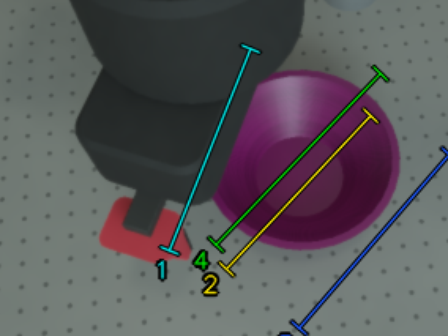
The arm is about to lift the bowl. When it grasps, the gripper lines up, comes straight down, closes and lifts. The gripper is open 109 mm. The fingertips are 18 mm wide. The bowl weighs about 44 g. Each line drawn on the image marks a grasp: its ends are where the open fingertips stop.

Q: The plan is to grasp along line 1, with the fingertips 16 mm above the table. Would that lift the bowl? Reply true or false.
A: false
